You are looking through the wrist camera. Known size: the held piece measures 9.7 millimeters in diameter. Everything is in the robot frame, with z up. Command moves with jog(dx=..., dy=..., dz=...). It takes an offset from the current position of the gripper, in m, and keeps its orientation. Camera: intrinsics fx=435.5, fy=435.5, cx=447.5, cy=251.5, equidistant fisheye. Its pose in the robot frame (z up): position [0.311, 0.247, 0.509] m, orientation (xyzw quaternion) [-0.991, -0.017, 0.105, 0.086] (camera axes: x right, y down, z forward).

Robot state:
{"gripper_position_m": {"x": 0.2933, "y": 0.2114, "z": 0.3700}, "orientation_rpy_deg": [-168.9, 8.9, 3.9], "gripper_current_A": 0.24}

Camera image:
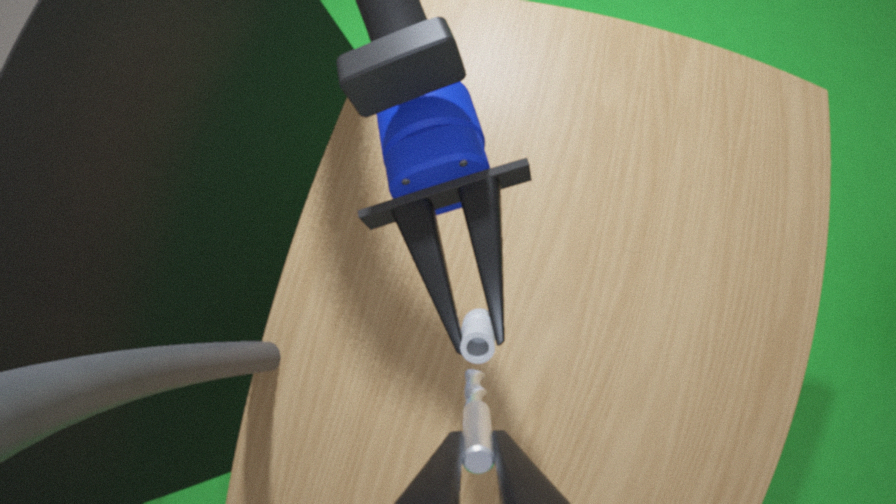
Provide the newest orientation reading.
[-168.9, 8.9, 3.9]
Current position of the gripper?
{"x": 0.2933, "y": 0.2114, "z": 0.3700}
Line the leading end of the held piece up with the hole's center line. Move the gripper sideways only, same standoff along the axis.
jog(dx=0.0010, dy=0.0103, dz=0.0033)
